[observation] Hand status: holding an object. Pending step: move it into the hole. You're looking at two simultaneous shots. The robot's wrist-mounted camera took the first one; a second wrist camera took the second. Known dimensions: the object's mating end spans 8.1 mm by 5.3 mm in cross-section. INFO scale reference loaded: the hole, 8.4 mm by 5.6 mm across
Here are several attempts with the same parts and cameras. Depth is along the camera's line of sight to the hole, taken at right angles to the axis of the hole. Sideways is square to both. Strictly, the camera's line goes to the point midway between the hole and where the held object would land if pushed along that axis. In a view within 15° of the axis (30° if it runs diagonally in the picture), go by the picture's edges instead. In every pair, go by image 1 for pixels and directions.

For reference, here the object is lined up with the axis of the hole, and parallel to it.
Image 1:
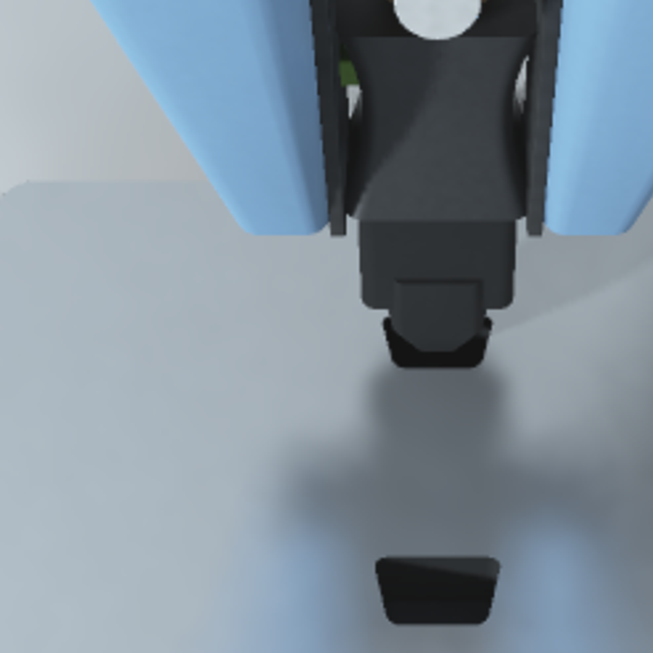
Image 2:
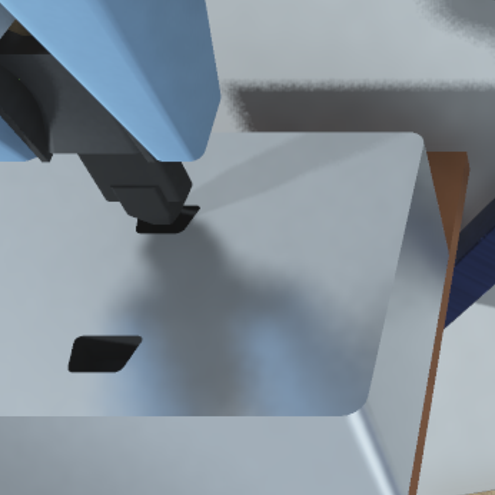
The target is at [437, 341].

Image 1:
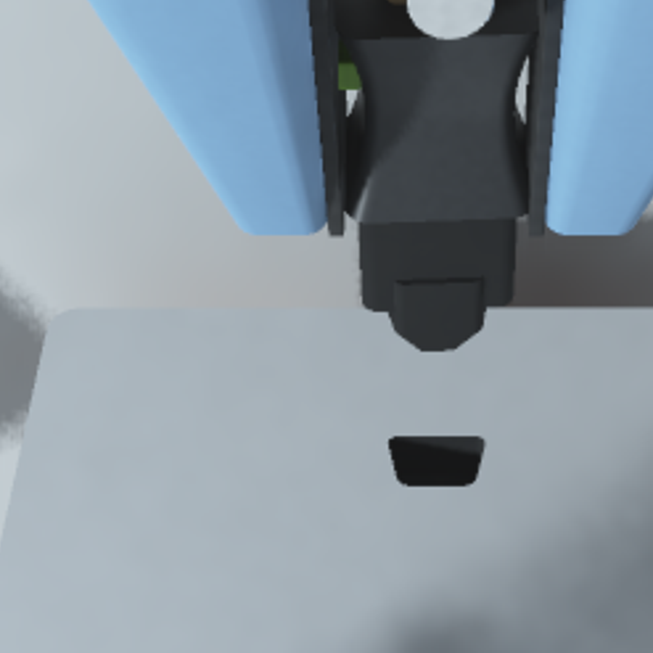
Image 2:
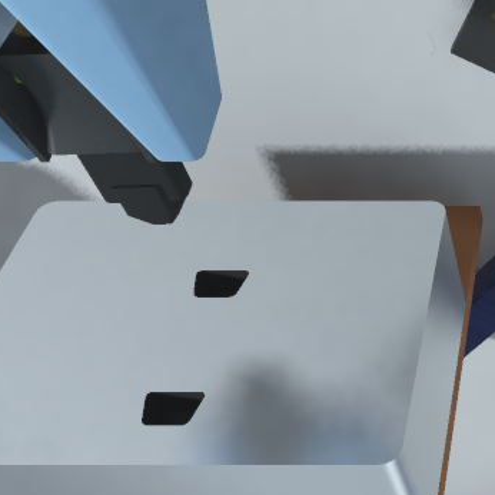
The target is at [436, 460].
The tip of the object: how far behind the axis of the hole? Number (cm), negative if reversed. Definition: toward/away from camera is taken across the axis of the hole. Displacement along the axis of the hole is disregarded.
-0.38
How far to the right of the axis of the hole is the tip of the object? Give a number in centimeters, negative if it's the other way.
0.00
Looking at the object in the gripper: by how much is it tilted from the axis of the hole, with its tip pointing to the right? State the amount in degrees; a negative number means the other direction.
0

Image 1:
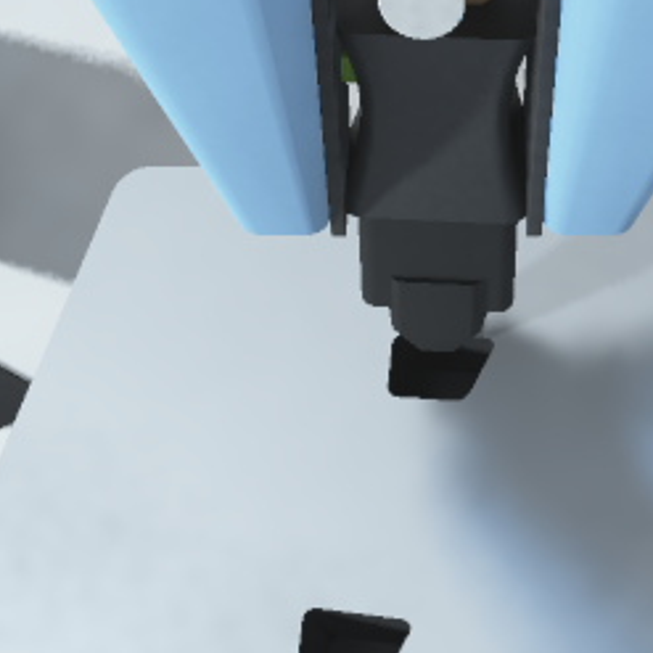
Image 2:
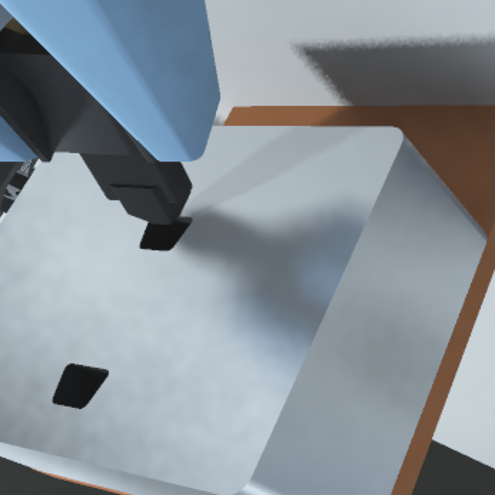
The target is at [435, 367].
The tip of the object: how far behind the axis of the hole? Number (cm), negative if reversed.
0.14
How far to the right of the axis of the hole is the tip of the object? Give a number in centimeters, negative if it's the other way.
0.12
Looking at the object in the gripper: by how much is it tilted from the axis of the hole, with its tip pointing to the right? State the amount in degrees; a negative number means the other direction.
-21

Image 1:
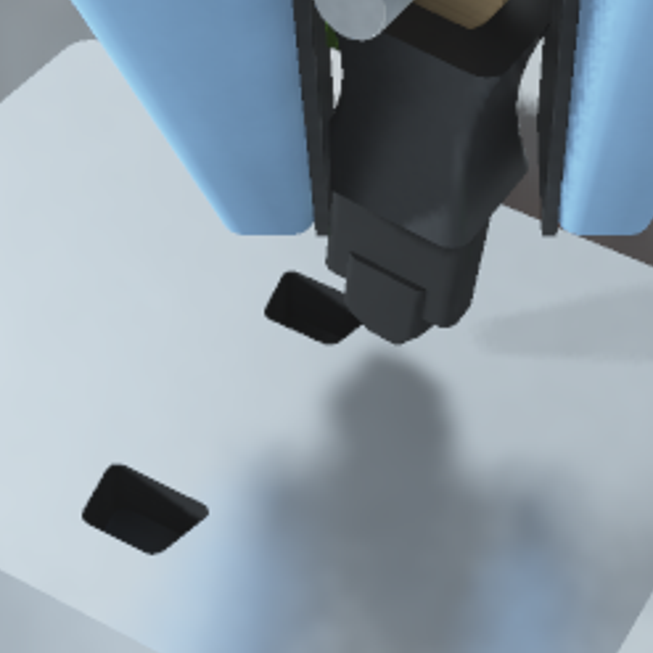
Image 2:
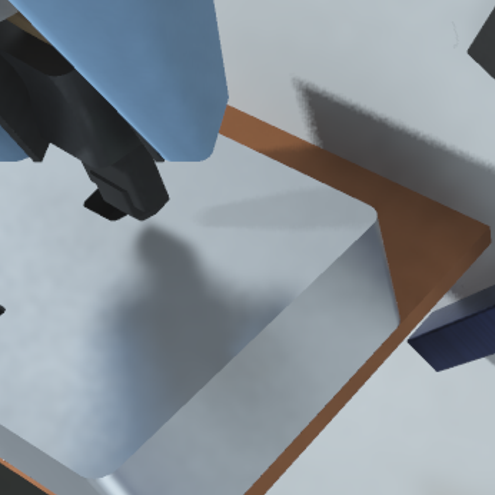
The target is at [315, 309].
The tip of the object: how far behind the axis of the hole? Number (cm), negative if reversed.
-0.37
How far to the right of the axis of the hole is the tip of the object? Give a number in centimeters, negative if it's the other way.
0.58
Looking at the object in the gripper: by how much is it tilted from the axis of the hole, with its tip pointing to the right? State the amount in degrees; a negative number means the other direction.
-4

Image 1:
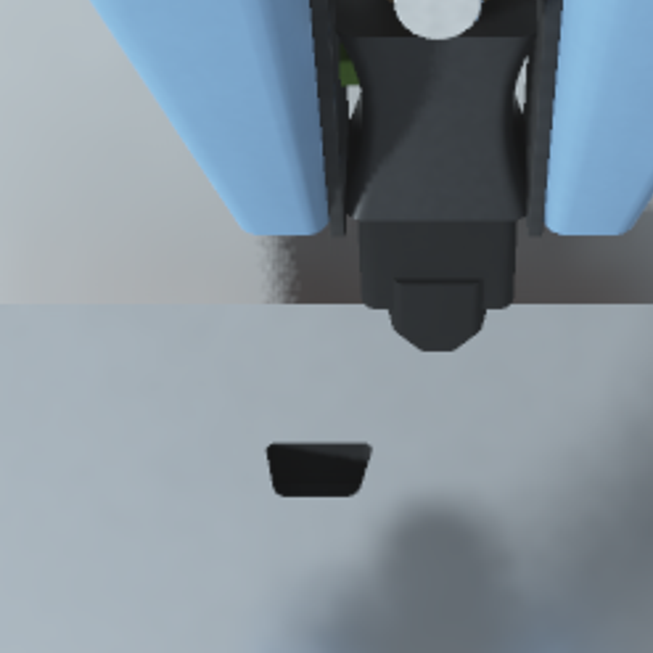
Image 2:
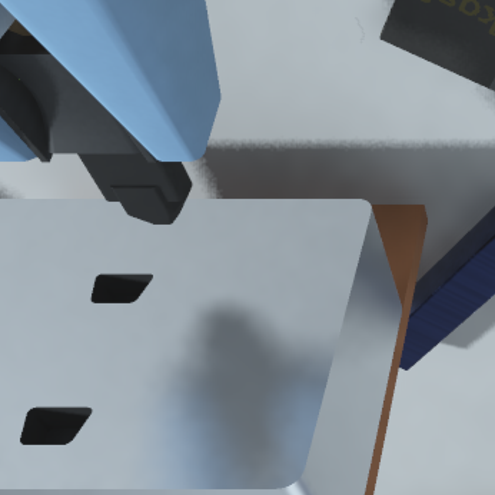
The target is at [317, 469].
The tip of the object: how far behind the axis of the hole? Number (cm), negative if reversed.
0.35
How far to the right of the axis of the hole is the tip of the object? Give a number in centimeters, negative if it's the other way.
0.96
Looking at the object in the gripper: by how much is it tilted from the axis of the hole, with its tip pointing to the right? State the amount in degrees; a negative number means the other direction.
0

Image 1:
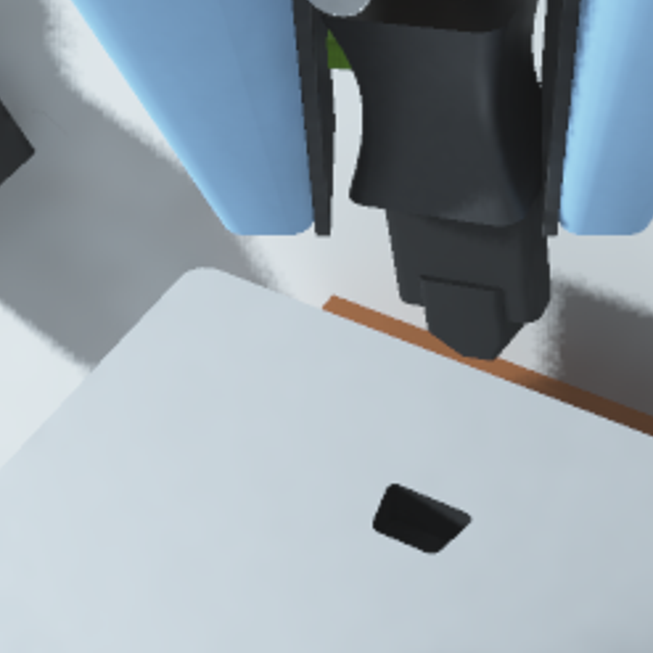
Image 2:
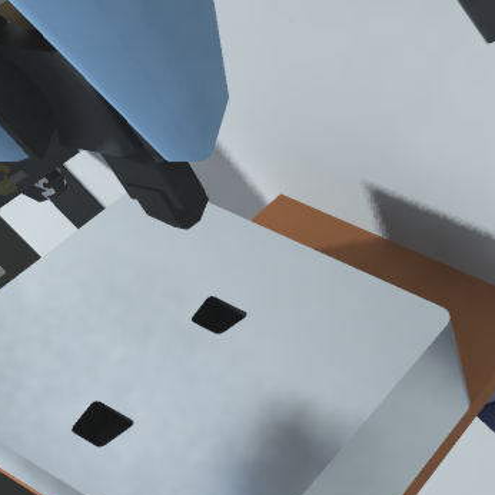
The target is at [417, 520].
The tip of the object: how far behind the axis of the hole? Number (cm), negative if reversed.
-0.27
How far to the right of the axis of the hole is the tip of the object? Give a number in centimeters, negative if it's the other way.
0.50
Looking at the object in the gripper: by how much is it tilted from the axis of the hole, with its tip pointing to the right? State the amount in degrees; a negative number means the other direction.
7
